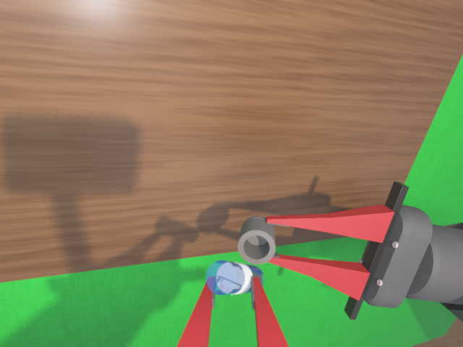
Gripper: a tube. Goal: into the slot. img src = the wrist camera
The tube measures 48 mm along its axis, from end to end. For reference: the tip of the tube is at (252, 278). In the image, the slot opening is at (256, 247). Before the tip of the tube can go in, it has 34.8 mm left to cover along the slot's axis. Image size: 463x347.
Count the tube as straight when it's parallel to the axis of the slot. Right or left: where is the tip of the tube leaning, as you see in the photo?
right

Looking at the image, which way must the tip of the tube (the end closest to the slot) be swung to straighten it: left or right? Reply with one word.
left

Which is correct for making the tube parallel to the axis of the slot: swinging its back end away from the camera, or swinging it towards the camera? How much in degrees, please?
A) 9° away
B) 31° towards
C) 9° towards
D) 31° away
D

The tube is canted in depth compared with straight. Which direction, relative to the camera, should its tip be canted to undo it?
Toward the camera

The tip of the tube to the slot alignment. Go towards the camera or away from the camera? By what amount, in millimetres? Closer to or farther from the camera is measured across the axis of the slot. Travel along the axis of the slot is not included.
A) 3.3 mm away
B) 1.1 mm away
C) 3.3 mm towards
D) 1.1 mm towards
C

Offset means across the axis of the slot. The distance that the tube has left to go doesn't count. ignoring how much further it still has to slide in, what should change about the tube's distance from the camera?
make it closer

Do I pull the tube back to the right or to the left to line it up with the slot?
right

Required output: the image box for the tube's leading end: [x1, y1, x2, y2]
[241, 266, 263, 291]

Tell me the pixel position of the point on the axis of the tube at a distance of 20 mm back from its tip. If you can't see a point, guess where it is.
(241, 278)

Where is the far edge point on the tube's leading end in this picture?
(249, 290)

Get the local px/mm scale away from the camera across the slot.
1.3

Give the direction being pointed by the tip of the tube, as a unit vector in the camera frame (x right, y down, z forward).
[0.35, 0.29, 0.89]

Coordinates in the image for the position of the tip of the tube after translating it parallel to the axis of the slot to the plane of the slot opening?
(254, 251)

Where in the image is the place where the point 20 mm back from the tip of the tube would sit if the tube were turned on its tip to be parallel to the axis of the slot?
(250, 299)
